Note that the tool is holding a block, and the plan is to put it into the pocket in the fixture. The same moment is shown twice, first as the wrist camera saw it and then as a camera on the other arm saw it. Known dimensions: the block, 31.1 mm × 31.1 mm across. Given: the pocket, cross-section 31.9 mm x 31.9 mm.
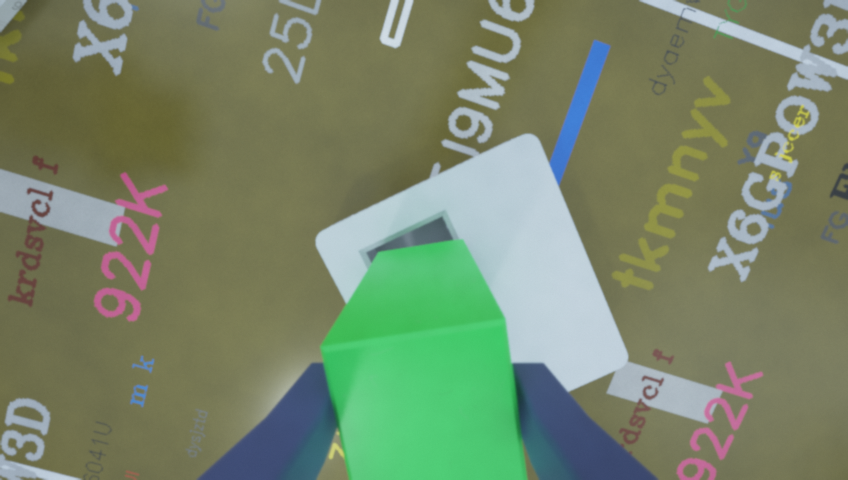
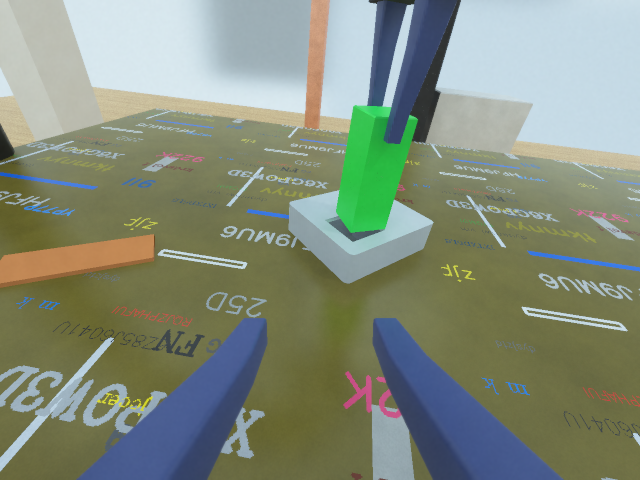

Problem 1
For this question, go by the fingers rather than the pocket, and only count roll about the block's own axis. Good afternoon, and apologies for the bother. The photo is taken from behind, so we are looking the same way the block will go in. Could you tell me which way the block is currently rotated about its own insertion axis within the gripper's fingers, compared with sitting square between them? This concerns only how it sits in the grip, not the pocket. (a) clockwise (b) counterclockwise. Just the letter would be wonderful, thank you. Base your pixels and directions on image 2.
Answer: b

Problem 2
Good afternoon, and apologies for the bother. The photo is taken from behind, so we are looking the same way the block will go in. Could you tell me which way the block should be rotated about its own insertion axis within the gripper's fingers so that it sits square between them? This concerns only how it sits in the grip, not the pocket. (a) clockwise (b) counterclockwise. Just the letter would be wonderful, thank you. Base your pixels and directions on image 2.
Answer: a

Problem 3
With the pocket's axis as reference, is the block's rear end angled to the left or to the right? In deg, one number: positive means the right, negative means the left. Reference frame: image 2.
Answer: 1

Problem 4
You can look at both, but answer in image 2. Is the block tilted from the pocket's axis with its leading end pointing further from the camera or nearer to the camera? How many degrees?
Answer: 1 deg further

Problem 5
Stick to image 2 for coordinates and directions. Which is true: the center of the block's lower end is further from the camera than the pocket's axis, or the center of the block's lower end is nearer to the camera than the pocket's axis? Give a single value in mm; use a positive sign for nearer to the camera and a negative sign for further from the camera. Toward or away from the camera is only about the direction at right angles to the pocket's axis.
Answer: -3.3

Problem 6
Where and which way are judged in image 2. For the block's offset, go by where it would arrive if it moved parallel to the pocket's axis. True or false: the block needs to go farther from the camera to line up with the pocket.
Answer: False

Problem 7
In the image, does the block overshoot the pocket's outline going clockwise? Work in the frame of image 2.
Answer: Yes.

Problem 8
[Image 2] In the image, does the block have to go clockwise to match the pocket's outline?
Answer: No.

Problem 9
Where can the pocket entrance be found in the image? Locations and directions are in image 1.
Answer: [422, 272]

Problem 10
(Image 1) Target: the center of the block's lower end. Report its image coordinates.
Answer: [427, 285]

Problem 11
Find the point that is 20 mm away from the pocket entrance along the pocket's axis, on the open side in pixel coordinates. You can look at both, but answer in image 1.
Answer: [423, 286]

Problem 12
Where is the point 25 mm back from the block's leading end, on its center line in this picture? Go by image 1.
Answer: [427, 307]

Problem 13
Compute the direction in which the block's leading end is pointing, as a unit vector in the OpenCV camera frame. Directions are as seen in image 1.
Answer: [0.00, -0.17, 0.98]

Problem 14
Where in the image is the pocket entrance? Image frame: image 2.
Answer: [354, 224]

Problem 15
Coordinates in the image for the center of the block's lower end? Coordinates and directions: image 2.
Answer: [359, 220]

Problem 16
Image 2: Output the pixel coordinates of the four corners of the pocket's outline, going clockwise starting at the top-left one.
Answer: [328, 220], [356, 212], [381, 229], [353, 239]

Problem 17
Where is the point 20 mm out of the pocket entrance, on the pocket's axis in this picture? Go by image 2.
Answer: [358, 203]

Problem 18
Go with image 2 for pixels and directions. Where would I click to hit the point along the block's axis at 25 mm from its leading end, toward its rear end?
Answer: [365, 194]

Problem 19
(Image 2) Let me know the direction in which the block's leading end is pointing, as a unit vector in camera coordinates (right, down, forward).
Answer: [-0.11, 0.80, 0.59]

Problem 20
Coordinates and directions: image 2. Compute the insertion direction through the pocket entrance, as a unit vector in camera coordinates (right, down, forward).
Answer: [-0.09, 0.82, 0.57]

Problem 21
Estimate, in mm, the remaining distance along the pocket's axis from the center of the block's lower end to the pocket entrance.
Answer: 2.6 mm

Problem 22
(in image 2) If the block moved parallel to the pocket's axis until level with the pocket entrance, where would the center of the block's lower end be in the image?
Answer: [359, 223]

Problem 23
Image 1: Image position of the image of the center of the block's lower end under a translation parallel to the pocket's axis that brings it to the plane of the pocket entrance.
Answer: [427, 283]
